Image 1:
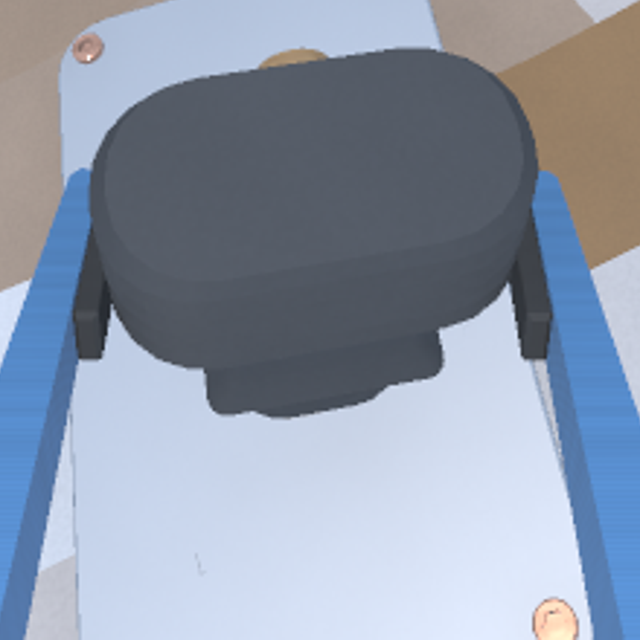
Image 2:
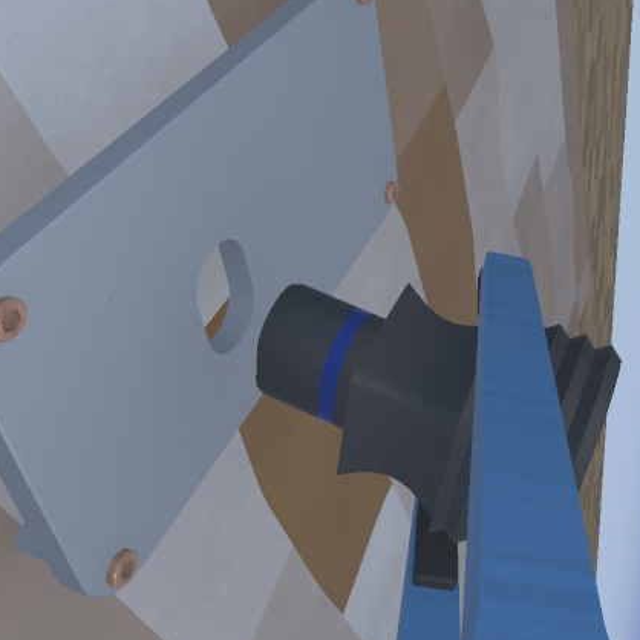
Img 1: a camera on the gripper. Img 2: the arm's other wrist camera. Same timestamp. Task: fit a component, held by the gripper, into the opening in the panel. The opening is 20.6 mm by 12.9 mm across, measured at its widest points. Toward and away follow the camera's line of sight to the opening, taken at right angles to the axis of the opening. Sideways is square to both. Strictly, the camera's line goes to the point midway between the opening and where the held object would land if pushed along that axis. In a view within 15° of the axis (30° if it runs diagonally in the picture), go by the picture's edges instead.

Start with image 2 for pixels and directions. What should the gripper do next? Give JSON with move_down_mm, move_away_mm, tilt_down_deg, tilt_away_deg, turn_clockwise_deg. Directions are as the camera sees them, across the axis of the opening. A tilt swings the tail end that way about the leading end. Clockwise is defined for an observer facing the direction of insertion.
{"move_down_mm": -4.0, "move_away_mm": 2.0, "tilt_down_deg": -9, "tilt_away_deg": -11, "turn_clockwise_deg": 0}
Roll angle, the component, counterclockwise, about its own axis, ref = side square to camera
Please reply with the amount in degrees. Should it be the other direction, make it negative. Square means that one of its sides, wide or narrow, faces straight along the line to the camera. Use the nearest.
-35
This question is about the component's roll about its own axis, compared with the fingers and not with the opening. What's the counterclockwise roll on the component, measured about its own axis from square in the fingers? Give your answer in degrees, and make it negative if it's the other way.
10
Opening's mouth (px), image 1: [322, 358]
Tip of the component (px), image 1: [313, 360]
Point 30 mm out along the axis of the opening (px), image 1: [261, 270]
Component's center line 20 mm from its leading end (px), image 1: [314, 290]
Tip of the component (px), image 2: [277, 336]
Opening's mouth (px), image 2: [227, 297]
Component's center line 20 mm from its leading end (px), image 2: [394, 387]
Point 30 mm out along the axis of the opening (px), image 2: [394, 337]
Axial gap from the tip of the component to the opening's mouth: 12 mm
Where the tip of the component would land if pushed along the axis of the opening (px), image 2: [212, 320]
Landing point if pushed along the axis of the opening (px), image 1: [335, 391]
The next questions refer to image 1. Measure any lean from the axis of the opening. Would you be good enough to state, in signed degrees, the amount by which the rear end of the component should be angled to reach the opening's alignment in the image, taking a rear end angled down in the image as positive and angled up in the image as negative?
+2°
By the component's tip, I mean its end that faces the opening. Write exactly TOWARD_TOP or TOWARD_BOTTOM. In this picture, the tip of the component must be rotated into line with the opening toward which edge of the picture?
TOWARD_TOP
